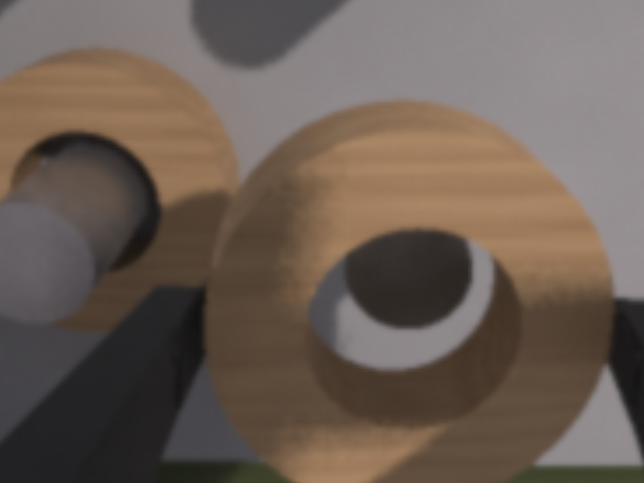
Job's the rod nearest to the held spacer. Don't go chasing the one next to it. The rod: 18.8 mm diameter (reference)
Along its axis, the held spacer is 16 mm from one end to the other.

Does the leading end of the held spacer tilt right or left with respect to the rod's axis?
left
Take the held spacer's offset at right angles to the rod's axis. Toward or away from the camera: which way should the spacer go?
Away from the camera
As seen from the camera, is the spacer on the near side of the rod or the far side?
near
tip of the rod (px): x=409, y=271
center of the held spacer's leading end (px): x=397, y=281
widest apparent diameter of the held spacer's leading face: 365 px
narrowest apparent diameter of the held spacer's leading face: 336 px
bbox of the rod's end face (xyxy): [345, 210, 472, 329]
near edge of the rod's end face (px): x=406, y=210
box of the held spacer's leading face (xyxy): [212, 101, 575, 441]
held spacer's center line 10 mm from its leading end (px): x=407, y=311
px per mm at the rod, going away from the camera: 6.4
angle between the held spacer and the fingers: 8.2°
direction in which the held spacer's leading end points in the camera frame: [-0.13, -0.35, 0.93]
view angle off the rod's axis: 21.5°
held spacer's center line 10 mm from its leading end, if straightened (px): x=398, y=312
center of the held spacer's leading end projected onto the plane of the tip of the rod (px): x=397, y=247
